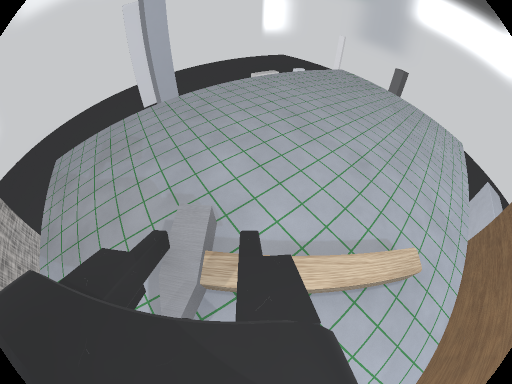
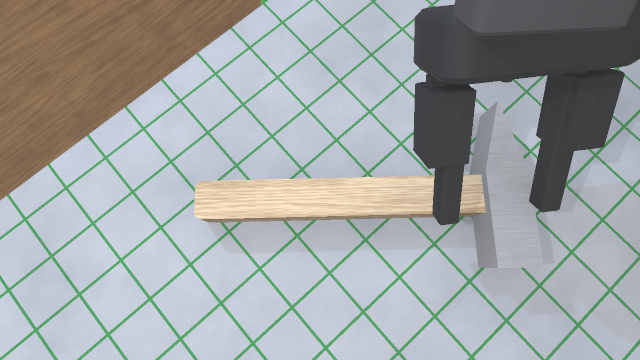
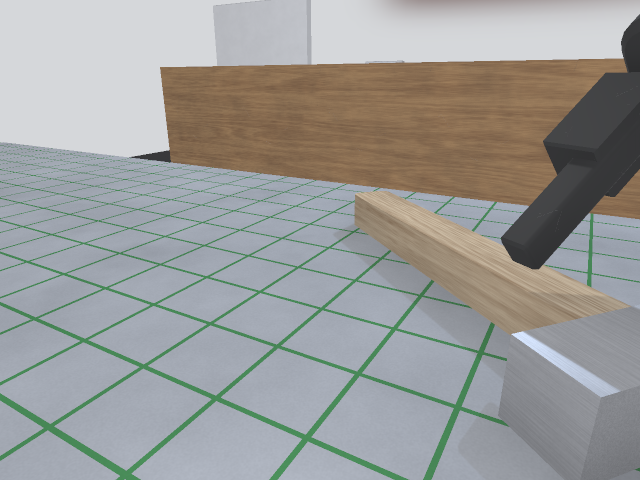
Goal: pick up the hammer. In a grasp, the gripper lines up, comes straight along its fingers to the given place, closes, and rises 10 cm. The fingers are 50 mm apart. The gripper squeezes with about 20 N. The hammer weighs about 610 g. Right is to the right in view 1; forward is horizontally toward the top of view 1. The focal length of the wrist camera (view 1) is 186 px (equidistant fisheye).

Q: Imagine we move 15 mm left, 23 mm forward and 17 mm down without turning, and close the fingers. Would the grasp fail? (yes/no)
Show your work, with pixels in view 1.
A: Open fingertips: [167, 221] and [224, 221]
Their height above the table: 19 mm
Way in: clear.
The fingers overlap it by 23 mm from their tips.
Width at the pads: 30 mm
Once gripped, the pads press on it head-on.
Weight: about 610 g
Center of mass: [201, 264]
The pads can hold that.
Answer: no

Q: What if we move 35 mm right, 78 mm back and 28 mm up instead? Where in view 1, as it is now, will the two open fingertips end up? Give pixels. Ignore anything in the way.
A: [197, 376] and [317, 370]

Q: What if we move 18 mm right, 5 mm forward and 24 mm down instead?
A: [202, 247] and [264, 246]

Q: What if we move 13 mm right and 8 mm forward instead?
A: [188, 230] and [260, 229]
